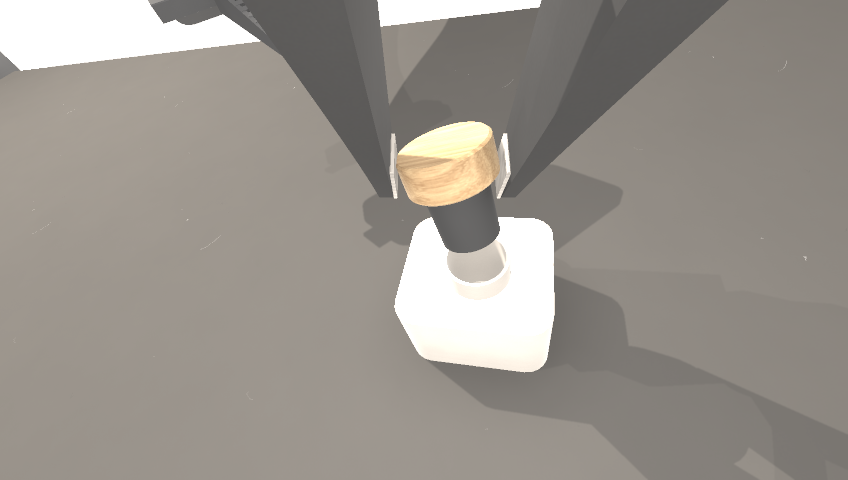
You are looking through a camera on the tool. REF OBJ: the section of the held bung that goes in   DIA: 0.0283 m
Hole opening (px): (476, 257)
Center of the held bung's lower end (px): (470, 233)
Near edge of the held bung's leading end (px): (472, 251)
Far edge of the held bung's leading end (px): (469, 217)
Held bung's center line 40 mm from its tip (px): (445, 155)
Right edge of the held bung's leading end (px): (499, 226)
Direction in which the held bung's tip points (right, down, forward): [0.33, 0.77, 0.55]
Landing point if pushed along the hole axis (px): (474, 253)
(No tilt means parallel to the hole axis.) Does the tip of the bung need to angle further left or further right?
Further left
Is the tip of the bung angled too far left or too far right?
Too far right
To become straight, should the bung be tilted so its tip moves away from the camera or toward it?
It should be tilted so its tip moves away from the camera.
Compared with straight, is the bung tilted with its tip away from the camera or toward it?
It's tilted with its tip toward the camera.
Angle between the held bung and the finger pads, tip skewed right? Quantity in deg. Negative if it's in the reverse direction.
19
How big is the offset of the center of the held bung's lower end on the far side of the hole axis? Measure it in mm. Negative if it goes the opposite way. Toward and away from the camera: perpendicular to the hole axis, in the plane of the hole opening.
3
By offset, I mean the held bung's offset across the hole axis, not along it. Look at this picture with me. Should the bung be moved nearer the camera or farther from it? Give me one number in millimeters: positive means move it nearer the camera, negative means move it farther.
+3 mm
